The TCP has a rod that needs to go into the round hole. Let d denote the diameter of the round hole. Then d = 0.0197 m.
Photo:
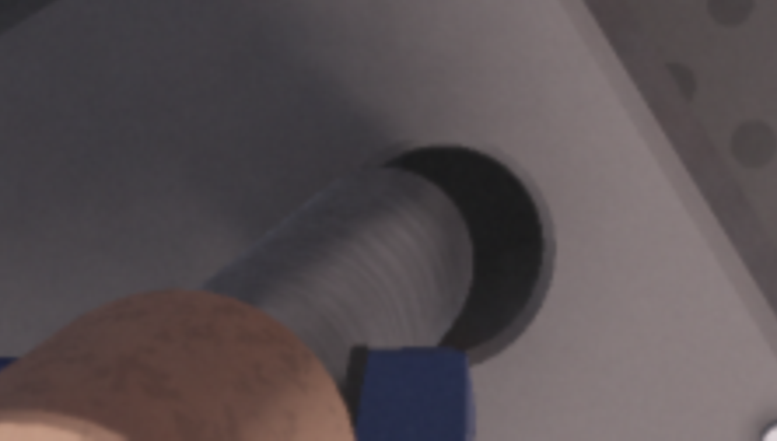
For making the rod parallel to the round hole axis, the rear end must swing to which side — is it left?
no

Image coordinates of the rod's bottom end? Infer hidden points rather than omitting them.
[383, 259]

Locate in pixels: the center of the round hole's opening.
[439, 252]

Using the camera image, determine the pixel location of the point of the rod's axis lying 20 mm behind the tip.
[325, 320]

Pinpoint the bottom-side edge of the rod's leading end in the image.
[382, 337]

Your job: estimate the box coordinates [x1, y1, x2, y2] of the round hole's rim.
[335, 147, 541, 358]

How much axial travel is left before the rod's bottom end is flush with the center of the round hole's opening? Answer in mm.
2 mm

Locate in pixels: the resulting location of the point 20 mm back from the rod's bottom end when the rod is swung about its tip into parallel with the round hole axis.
[342, 320]

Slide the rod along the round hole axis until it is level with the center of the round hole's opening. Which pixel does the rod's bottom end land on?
[387, 254]
